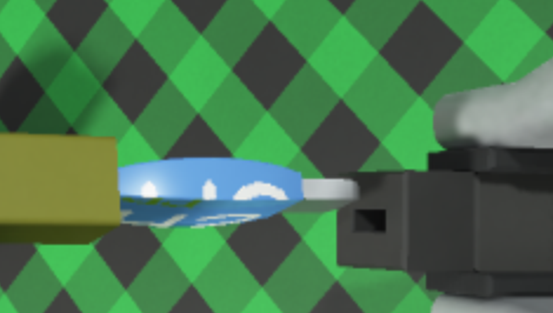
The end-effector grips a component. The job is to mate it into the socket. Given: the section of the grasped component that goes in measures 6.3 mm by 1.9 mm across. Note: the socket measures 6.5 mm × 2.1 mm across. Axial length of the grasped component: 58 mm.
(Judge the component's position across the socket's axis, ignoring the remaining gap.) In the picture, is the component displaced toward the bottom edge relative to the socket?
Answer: No

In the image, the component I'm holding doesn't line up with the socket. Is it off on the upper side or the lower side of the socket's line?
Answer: upper

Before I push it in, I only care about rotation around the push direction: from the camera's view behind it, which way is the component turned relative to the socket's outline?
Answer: Counterclockwise
